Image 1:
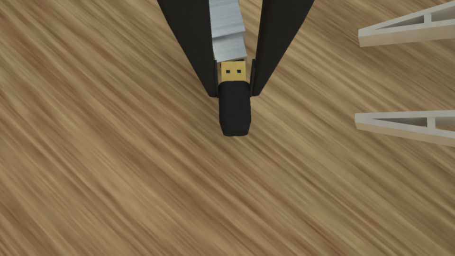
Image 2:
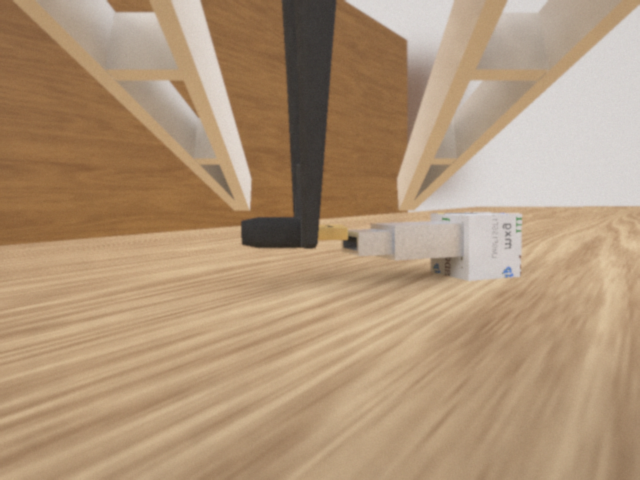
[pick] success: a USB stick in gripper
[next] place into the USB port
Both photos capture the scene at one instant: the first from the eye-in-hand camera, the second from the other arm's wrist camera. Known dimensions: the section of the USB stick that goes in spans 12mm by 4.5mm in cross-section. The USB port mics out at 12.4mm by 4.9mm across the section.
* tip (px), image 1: (233, 63)
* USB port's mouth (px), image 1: (232, 63)
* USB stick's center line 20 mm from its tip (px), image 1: (234, 100)
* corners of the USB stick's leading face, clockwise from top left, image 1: (220, 61), (245, 60), (245, 65), (221, 66)
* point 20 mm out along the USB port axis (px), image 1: (240, 98)
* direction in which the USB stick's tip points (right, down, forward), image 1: [-0.02, -0.94, 0.33]
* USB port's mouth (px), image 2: (349, 242)
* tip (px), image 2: (344, 231)
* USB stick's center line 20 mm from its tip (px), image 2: (289, 232)
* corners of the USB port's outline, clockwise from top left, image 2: (343, 234), (357, 237), (357, 250), (343, 247)
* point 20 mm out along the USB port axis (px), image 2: (297, 245)
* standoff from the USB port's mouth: 2.3 mm
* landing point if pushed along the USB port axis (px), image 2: (350, 231)
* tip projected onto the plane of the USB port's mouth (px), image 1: (232, 59)
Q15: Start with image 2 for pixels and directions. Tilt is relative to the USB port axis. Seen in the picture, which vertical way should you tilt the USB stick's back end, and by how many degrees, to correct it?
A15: Down, 2°
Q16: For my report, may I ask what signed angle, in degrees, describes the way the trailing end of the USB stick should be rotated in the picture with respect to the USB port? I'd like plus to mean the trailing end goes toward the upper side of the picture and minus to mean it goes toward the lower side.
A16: -2°
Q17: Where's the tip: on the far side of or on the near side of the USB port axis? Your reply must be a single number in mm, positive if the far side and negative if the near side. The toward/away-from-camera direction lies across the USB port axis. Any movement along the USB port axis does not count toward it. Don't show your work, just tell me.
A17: -0.6
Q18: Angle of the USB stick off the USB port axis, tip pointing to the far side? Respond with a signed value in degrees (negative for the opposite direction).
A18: -10
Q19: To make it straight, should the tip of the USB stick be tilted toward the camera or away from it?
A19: The tip should be tilted 10° away from the camera.
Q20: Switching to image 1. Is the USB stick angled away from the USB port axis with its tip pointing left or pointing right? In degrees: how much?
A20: right, 10°
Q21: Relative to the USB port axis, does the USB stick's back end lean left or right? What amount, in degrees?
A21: left, 10°
